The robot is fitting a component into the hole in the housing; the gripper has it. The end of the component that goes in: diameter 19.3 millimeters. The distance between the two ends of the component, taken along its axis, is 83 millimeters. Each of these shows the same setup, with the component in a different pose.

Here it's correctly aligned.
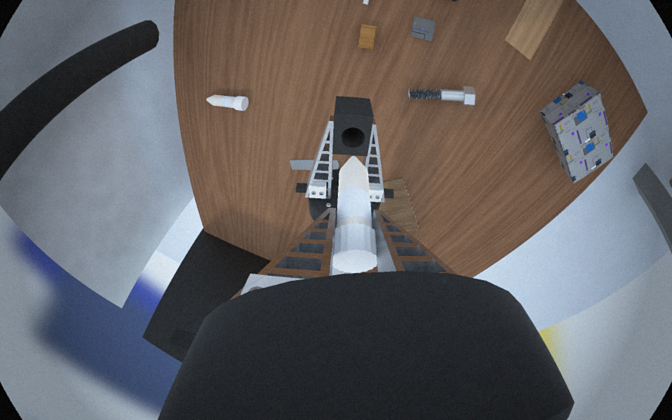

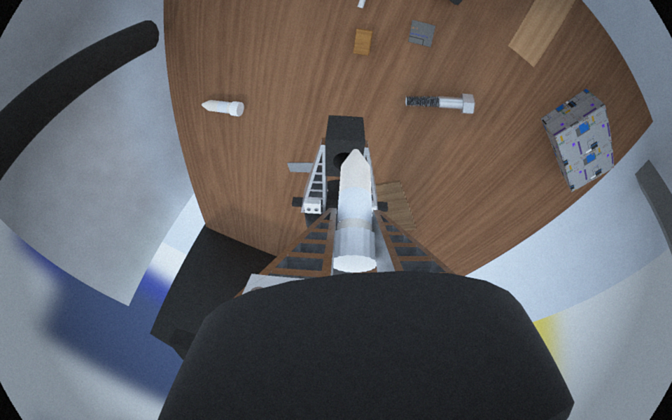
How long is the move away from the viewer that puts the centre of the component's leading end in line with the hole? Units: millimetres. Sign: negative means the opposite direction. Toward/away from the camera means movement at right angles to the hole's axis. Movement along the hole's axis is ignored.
+23.2
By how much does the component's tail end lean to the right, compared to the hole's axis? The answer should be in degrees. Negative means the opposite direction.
-1
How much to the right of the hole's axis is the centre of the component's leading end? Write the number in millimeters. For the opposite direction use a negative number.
+8.2
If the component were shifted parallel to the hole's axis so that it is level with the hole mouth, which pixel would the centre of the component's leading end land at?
(355, 138)
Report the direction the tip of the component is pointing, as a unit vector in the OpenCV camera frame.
[0.06, -0.82, 0.56]

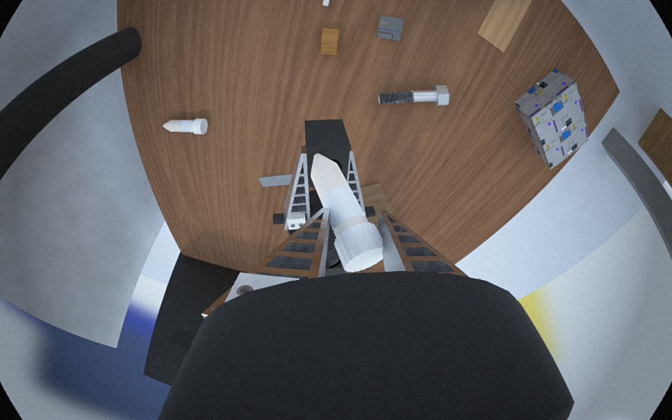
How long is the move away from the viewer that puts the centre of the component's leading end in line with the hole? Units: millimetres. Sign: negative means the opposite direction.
+15.3
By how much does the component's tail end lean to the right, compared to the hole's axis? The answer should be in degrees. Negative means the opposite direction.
+12
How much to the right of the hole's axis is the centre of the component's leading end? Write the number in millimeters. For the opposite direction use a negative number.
-7.2
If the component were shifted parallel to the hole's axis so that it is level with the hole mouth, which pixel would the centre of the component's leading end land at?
(317, 155)
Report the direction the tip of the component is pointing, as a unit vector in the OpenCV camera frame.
[-0.34, -0.76, 0.55]

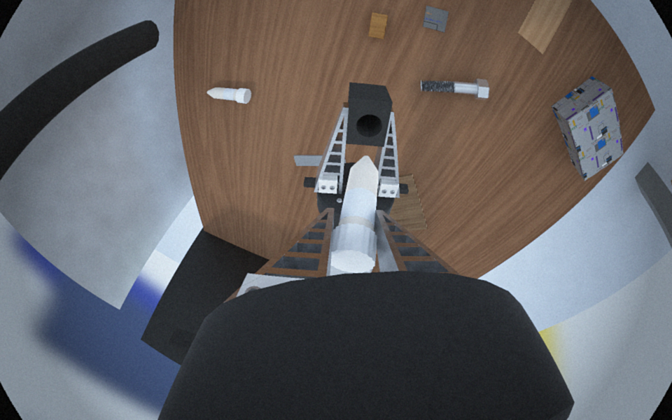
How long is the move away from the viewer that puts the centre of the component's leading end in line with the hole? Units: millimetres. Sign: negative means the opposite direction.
-14.8
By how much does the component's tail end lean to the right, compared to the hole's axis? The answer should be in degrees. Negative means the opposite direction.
-8
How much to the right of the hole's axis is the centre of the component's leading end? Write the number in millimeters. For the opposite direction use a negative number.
-5.0
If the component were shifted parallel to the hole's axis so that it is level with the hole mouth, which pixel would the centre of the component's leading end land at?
(364, 142)
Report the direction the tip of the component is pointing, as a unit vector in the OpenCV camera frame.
[0.18, -0.76, 0.63]

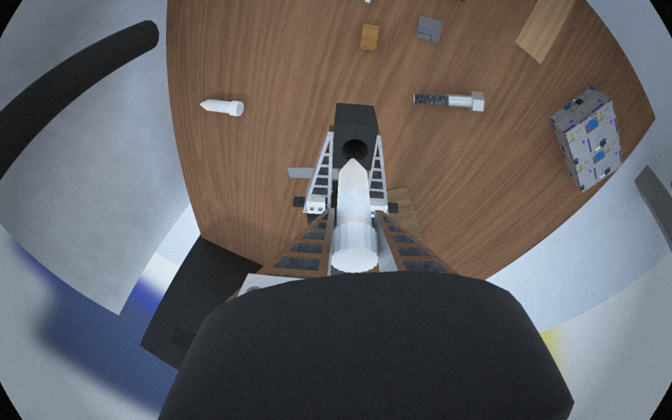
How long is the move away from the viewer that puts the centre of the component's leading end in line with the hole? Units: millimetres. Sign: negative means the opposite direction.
-5.2
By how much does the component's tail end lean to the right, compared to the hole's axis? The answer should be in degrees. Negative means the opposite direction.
0
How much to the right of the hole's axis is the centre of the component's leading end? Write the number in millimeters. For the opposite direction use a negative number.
-1.8
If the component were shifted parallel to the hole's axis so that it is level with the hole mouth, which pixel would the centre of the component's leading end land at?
(352, 156)
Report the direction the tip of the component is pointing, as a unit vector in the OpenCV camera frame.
[0.04, -0.72, 0.69]
